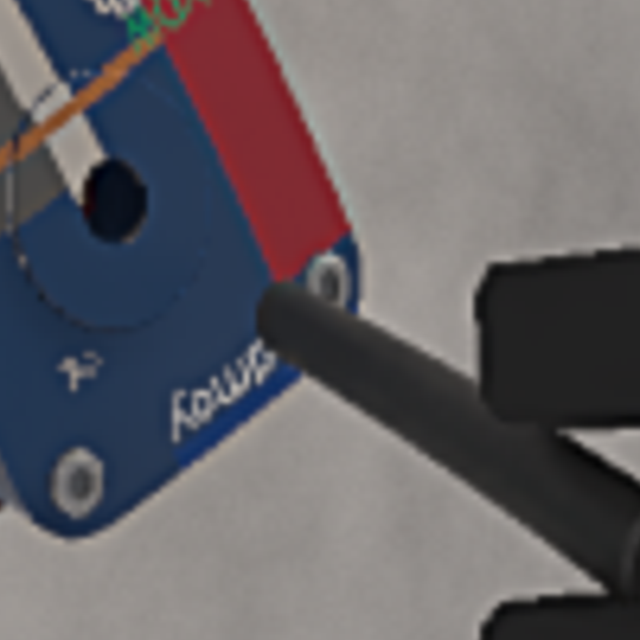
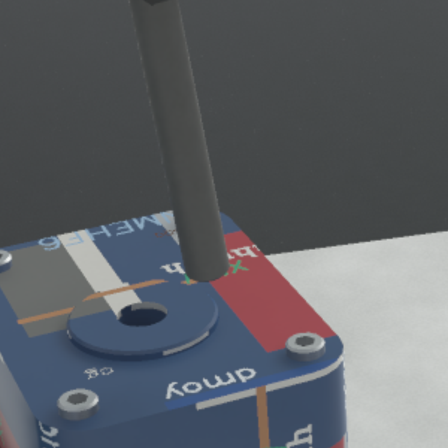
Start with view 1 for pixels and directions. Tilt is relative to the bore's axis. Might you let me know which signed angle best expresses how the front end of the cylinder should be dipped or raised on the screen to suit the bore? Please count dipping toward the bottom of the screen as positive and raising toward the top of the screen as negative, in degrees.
+6°

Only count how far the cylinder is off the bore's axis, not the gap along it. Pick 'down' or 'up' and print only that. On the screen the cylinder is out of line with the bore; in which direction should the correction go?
up

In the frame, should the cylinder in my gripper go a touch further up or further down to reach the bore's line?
up

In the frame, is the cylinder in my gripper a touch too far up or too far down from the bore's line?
down

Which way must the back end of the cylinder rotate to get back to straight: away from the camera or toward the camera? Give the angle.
Away from the camera, 4°

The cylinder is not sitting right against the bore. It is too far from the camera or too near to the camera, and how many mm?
Too far from the camera, by 12.5 mm.

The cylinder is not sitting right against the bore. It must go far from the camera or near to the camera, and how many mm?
Near to the camera, by 12.5 mm.
